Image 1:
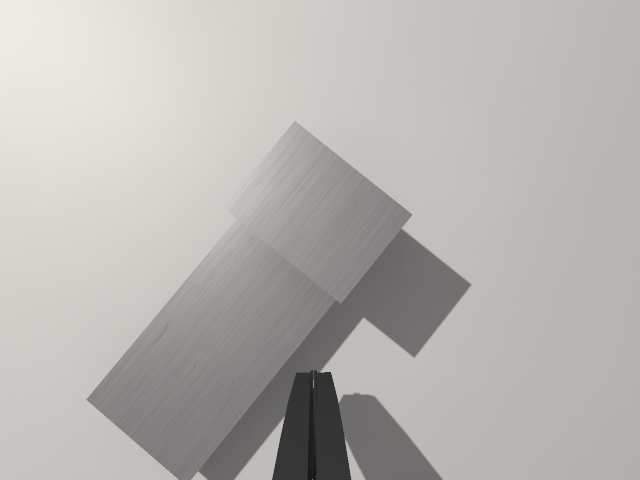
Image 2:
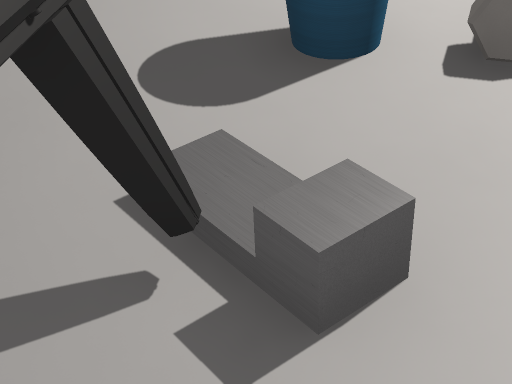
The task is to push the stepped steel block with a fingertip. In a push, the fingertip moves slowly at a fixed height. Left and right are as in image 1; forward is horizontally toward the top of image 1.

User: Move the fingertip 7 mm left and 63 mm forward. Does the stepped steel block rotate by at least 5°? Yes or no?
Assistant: Yes
